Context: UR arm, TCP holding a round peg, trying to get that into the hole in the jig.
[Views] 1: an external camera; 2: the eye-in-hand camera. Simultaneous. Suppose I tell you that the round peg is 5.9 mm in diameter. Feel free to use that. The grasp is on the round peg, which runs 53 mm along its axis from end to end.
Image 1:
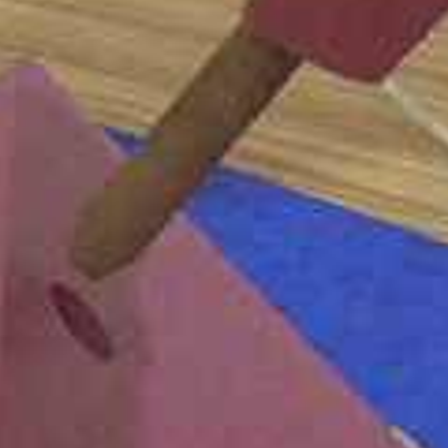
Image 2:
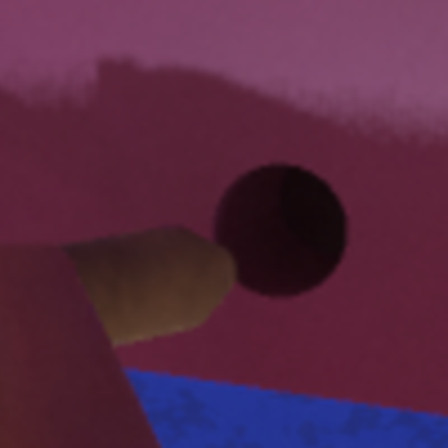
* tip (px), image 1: (81, 268)
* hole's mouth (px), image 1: (82, 322)
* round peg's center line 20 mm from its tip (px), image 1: (242, 76)
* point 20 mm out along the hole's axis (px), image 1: (284, 174)
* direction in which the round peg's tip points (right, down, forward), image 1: [-0.64, 0.77, 0.02]
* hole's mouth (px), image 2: (279, 230)
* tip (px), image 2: (213, 270)
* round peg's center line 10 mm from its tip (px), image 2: (103, 292)
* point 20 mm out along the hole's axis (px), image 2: (215, 266)
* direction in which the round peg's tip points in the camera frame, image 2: [0.71, -0.11, 0.69]
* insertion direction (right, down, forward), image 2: [0.35, -0.10, 0.93]
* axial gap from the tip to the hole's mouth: 2 mm
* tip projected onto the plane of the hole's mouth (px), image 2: (219, 267)
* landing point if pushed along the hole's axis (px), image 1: (62, 282)
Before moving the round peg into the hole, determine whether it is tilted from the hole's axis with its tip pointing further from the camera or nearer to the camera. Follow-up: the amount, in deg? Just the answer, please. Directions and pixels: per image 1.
nearer, 21.6 deg
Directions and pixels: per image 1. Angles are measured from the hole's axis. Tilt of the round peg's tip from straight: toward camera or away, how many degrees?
Toward, 21.6°
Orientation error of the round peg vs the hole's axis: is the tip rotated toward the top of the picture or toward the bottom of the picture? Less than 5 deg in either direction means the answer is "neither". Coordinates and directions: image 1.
down
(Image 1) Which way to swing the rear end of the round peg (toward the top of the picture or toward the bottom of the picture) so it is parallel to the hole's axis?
down
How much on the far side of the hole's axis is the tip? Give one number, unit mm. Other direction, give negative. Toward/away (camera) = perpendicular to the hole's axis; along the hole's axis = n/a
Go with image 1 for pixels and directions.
2
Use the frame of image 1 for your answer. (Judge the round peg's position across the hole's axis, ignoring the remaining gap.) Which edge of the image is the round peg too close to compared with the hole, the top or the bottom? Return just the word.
top
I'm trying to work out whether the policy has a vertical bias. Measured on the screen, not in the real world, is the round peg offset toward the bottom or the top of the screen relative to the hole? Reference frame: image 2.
Bottom
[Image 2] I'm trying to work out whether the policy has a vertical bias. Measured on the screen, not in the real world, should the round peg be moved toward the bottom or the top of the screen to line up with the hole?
Top
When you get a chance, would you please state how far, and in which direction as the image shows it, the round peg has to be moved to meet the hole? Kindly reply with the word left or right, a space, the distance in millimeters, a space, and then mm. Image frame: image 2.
right 3 mm
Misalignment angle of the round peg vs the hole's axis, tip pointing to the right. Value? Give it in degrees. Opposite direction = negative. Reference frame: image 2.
25.2
